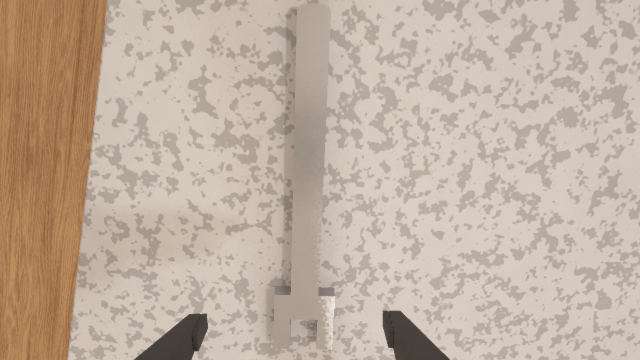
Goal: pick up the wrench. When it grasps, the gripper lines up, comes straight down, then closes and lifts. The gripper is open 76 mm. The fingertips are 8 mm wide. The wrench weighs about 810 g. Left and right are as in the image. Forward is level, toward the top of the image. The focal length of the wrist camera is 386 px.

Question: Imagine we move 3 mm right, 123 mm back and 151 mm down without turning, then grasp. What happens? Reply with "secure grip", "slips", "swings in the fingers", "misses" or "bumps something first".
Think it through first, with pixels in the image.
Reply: Open fingertips: (267, 333) and (351, 332)
Their height above the table: 5 mm
Way in: clear.
The fingers overlap it by 9 mm from their tips.
Width at the pads: 51 mm
Once gripped, the pads press on it head-on.
Weight: about 810 g
Center of mass: (307, 210), 117 mm horizontally from the middle of where it's gripped
That's more twist than the pads can resist.
Answer: swings in the fingers
